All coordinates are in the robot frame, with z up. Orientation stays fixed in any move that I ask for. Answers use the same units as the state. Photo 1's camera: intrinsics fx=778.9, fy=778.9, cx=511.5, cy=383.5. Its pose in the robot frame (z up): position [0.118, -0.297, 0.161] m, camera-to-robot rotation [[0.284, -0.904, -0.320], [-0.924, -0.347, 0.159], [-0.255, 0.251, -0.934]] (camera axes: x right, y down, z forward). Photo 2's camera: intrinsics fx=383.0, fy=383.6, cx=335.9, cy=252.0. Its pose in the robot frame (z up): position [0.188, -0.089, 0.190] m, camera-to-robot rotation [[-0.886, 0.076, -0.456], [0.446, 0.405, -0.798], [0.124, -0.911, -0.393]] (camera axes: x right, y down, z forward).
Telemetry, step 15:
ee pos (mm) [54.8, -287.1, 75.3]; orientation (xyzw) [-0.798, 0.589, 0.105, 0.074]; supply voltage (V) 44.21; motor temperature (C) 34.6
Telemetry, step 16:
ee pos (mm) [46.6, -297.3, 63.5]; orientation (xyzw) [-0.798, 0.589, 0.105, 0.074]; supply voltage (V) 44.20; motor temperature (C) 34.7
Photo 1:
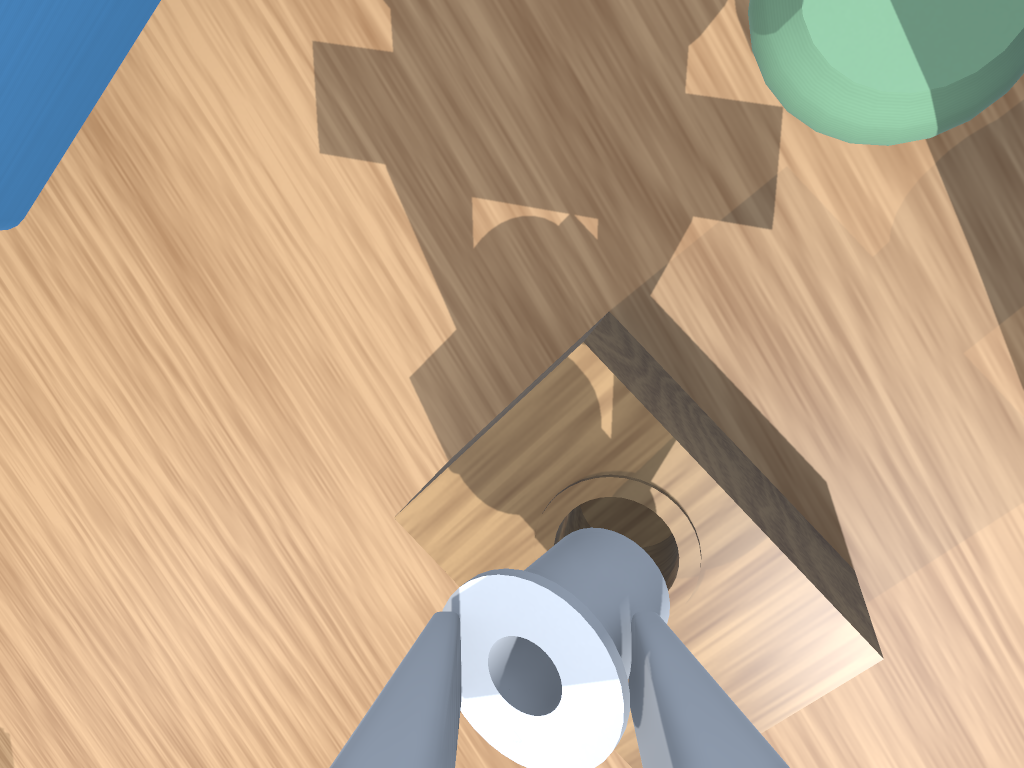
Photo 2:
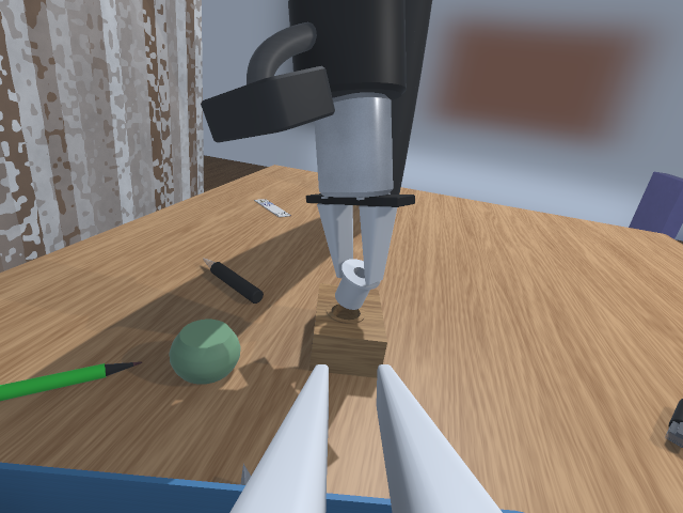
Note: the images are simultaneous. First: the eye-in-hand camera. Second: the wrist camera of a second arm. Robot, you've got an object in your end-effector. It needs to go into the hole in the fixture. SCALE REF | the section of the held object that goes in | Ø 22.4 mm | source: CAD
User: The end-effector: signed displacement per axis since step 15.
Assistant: [-8.2, -10.2, -11.8]
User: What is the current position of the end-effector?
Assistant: [46.6, -297.3, 63.5]
